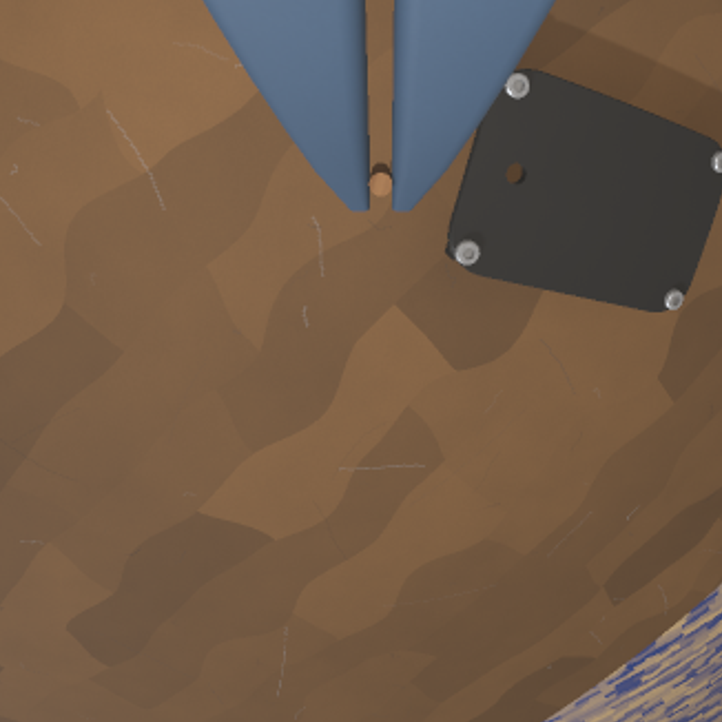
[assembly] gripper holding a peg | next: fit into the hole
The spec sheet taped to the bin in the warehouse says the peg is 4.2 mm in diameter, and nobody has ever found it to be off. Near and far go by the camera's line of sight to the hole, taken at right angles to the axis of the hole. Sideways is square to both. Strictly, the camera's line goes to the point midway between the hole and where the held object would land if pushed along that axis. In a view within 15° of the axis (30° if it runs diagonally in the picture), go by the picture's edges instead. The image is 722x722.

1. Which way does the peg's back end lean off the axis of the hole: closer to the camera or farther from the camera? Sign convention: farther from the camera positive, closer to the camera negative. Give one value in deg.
-13
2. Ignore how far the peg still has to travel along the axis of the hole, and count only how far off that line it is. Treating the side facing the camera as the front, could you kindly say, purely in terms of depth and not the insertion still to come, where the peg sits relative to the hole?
In front of it
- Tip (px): (380, 171)
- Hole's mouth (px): (516, 174)
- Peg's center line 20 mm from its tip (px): (380, 178)
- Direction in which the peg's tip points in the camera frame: [0.02, -0.20, 0.98]
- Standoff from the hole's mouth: 2.5 mm
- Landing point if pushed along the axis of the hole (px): (378, 169)
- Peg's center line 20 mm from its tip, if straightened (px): (400, 188)
